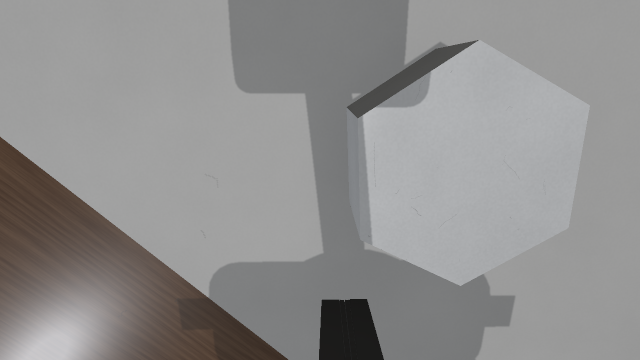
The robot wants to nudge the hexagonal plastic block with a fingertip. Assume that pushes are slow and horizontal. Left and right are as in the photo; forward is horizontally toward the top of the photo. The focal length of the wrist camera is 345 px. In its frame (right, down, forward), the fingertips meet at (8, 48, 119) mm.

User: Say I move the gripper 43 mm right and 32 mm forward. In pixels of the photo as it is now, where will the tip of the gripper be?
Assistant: (479, 234)

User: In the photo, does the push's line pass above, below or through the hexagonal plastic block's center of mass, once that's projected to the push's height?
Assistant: Below it

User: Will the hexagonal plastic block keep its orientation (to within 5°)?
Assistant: No.

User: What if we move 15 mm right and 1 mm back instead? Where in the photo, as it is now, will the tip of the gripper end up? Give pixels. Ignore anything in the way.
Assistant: (386, 321)

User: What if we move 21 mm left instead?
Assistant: (284, 321)

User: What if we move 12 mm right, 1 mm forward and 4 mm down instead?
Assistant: (376, 309)

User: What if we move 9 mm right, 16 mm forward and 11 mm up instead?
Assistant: (379, 302)
